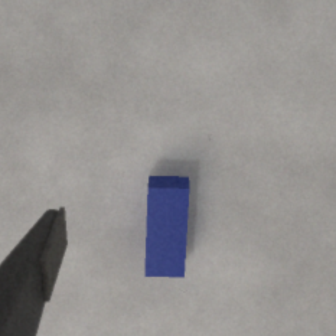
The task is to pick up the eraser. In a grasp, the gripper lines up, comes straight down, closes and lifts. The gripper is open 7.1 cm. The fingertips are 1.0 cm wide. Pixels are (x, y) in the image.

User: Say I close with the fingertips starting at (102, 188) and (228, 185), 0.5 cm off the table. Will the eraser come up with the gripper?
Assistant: Yes.
